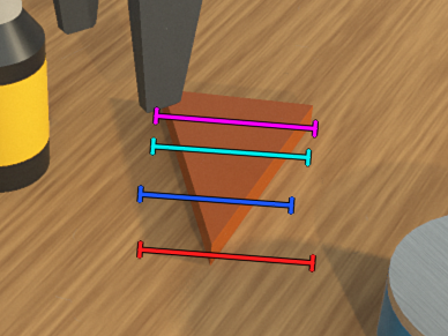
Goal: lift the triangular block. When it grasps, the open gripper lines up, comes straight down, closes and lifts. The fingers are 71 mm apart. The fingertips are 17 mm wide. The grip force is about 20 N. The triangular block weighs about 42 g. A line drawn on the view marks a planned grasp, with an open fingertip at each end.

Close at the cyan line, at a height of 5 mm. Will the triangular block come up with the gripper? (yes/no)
yes
